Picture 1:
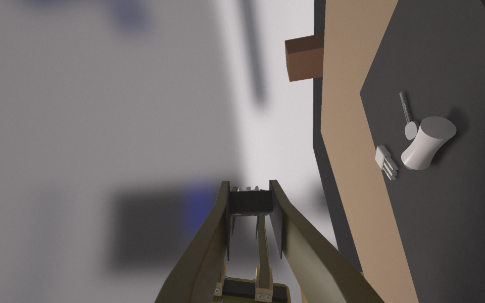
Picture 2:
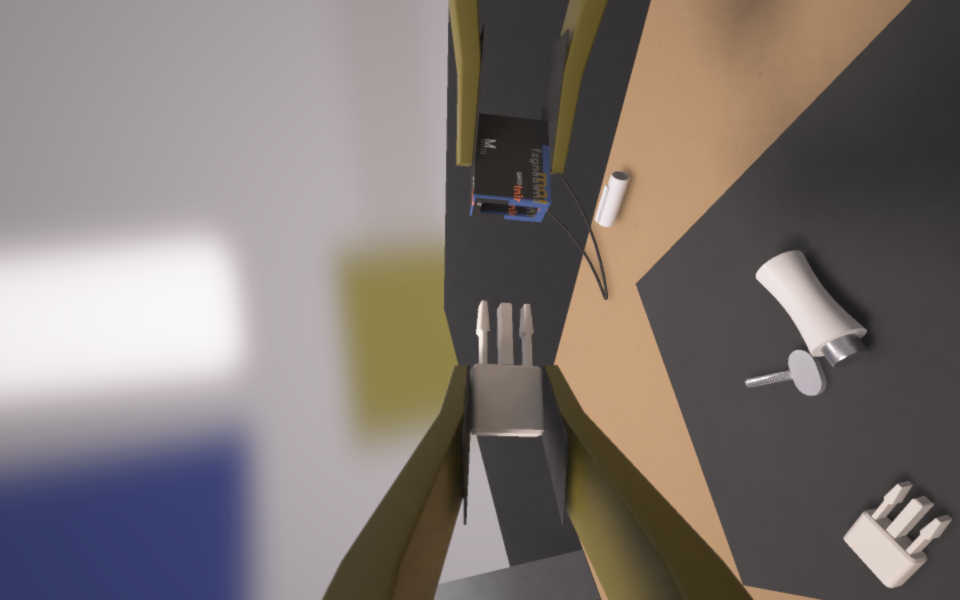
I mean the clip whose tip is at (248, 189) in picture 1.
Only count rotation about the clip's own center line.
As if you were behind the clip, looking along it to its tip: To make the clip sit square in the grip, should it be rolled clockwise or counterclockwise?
counterclockwise

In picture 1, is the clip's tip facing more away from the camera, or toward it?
toward
